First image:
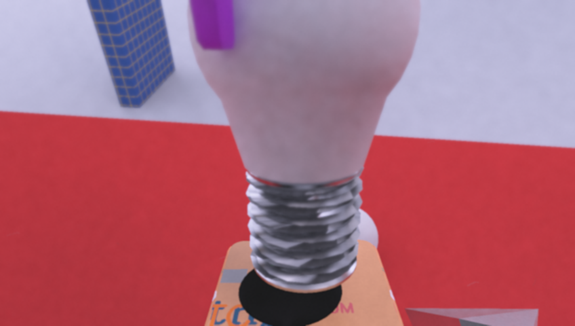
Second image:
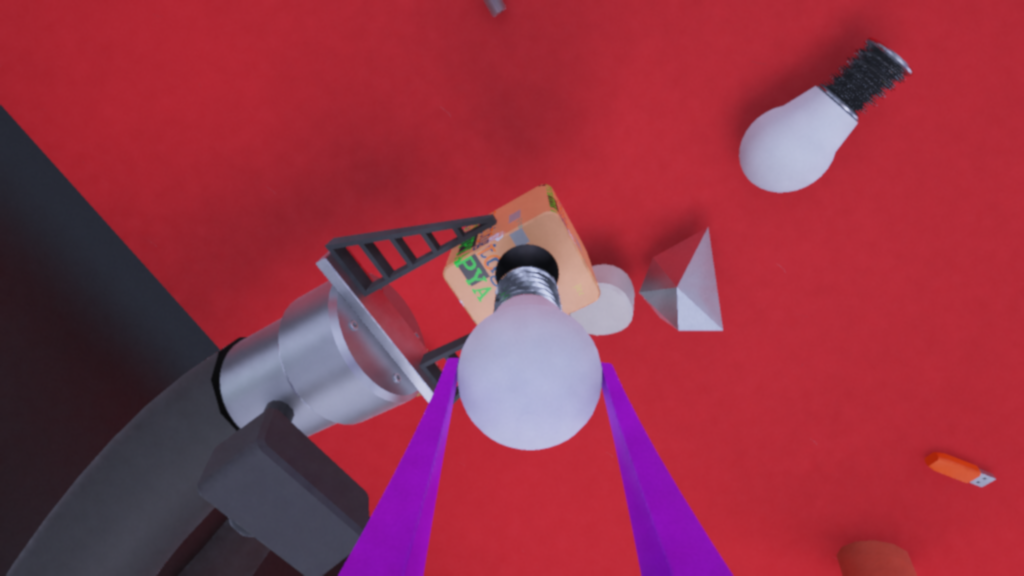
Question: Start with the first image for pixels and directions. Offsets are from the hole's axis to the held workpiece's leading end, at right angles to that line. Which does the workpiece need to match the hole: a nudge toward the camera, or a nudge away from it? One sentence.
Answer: It needs a nudge away from the camera.
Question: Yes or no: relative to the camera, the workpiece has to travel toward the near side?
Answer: No
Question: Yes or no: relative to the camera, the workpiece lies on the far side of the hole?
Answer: No
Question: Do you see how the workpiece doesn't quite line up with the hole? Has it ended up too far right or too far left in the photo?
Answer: It's ended up too far right.
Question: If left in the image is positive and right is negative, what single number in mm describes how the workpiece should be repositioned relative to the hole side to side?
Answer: +3.7 mm
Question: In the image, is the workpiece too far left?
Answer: No
